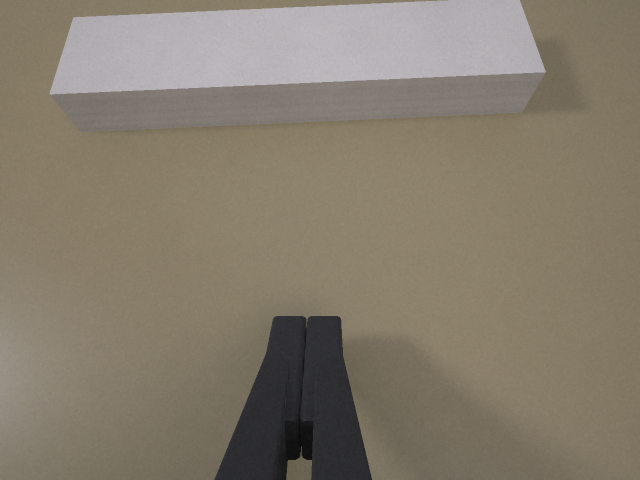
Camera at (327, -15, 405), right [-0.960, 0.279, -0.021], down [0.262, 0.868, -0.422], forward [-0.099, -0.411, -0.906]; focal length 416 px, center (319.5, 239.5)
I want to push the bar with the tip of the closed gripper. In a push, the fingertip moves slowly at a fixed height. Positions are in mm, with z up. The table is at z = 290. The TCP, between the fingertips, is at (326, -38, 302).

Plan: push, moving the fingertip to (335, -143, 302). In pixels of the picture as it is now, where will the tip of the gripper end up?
(202, 51)

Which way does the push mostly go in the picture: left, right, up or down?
up

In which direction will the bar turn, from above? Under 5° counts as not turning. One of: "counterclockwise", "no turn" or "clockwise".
clockwise

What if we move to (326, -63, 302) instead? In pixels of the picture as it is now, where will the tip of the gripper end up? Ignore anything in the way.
(282, 244)
